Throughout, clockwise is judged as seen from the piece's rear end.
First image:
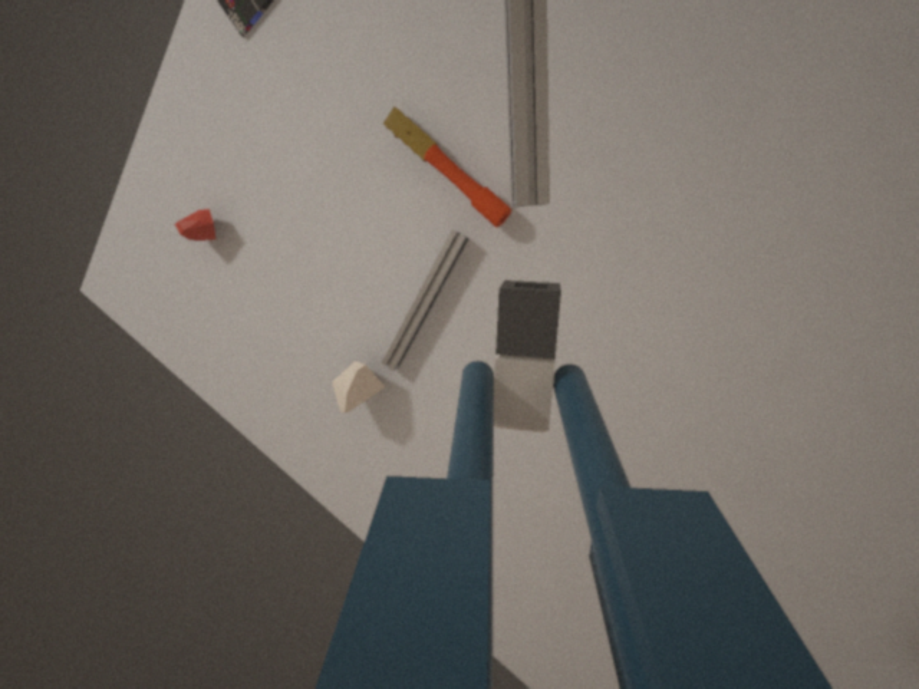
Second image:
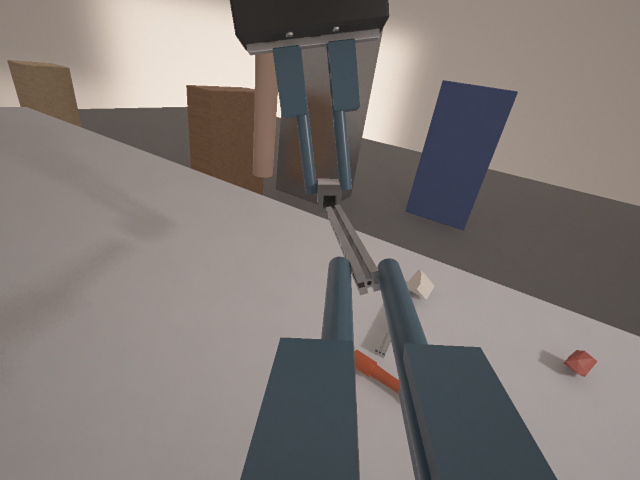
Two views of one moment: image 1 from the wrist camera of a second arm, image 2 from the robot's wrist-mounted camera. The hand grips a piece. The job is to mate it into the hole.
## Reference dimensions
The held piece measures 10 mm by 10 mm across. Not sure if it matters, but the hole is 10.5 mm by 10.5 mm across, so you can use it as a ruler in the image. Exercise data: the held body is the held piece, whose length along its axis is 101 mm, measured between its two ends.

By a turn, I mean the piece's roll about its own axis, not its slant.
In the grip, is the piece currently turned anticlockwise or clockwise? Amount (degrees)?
Anticlockwise, 13 degrees

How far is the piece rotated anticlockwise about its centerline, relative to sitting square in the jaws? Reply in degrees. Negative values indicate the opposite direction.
13
